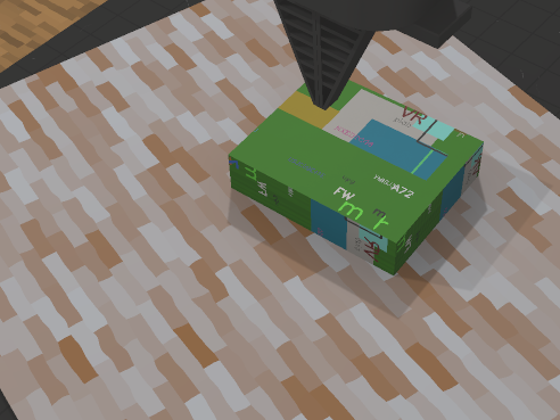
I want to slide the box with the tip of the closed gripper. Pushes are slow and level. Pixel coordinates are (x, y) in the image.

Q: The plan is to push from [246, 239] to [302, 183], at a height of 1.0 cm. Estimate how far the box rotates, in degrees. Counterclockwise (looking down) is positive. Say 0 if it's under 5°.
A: -7
